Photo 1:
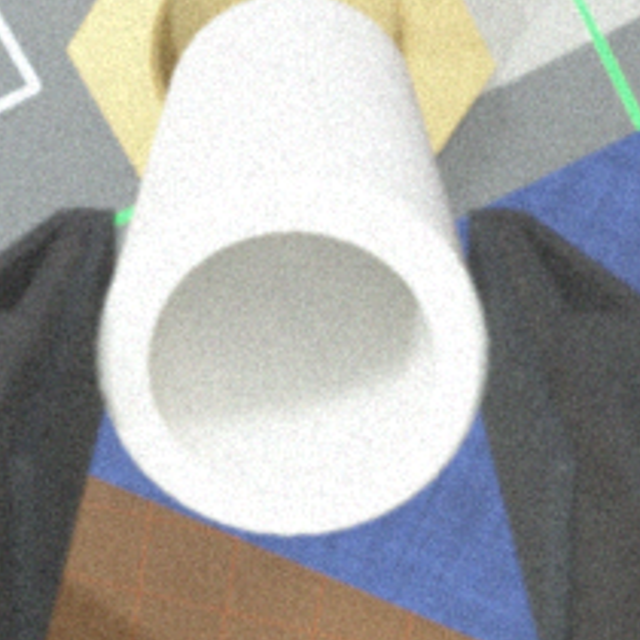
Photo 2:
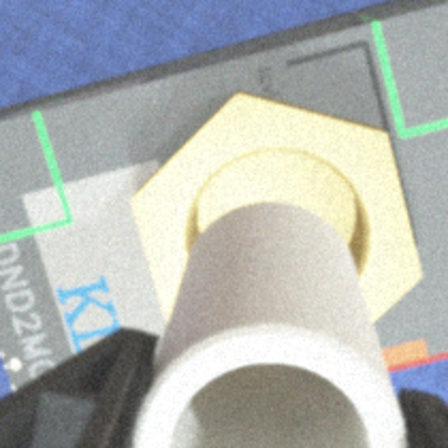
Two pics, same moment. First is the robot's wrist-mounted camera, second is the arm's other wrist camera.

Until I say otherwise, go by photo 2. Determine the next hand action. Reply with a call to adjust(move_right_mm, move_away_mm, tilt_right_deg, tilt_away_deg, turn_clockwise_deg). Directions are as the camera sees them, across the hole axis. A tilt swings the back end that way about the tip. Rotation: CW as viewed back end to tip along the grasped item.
adjust(1.5, -0.6, 0, 0, 0)
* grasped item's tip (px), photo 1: (292, 114)
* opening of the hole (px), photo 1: (282, 57)
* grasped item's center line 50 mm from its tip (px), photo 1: (292, 334)
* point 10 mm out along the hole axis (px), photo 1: (281, 81)
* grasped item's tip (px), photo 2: (269, 285)
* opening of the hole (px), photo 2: (277, 238)
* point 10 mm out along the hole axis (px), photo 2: (278, 254)
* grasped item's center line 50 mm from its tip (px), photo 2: (269, 435)
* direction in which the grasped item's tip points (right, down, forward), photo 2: [0.00, -0.18, 0.98]
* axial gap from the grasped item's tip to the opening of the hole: 25.3 mm
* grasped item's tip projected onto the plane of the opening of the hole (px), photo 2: (269, 242)
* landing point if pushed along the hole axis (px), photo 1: (292, 51)
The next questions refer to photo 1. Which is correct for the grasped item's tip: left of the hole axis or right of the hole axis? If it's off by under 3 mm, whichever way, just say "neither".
neither
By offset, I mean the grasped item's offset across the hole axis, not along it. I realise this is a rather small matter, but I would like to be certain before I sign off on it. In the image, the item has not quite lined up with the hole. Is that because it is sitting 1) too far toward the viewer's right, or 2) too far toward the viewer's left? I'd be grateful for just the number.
1
